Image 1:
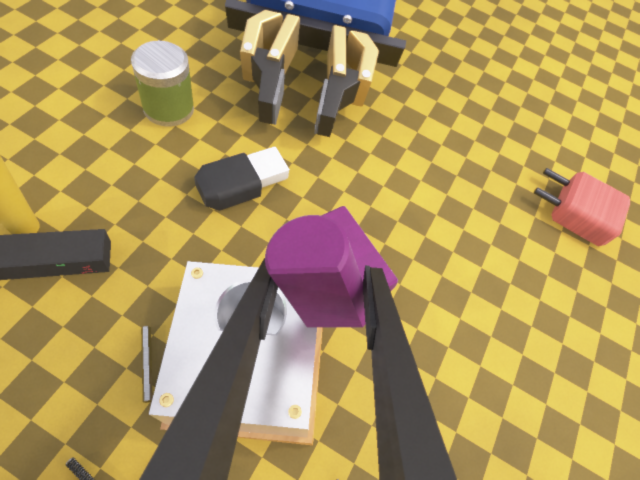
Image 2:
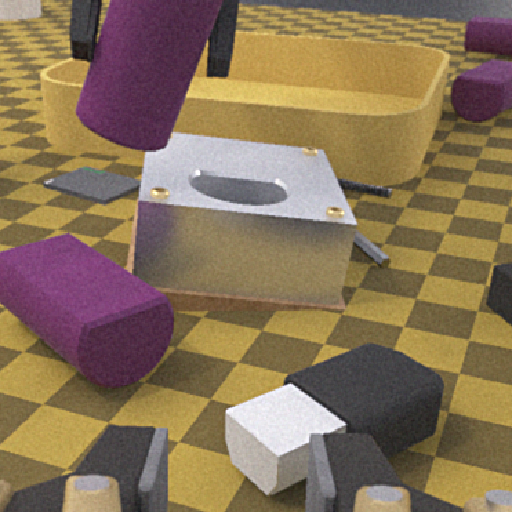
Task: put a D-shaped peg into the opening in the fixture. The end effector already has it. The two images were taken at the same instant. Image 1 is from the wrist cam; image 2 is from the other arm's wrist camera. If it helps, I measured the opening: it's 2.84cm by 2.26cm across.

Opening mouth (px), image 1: [250, 311]
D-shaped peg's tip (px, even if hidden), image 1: [336, 310]
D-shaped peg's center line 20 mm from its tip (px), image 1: [325, 288]
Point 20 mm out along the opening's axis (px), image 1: [245, 292]
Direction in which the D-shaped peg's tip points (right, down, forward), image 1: [0.23, 0.51, 0.83]
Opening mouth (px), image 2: [239, 185]
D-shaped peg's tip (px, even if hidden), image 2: [120, 130]
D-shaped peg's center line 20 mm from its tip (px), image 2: [144, 62]
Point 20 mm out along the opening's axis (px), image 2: [249, 117]
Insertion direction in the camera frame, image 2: [-0.13, 0.86, 0.50]
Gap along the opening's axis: 11.7 mm
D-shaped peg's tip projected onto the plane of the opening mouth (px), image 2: [118, 170]
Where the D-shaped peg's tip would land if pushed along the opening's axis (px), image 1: [334, 320]
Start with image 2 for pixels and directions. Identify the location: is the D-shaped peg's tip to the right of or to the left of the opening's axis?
Left
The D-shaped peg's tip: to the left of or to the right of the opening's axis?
Left
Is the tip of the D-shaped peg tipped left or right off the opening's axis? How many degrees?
15° left
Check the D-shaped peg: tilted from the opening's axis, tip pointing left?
Yes
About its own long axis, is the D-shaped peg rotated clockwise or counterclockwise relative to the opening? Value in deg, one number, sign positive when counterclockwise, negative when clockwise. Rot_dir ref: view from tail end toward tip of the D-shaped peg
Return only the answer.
0
